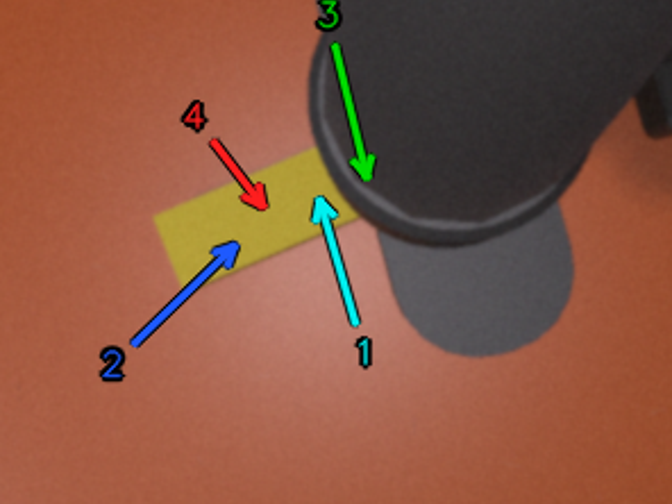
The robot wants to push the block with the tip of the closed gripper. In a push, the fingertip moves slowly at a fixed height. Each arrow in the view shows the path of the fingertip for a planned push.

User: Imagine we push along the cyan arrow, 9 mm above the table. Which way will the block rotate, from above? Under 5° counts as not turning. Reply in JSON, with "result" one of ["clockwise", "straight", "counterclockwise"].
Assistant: {"result": "counterclockwise"}
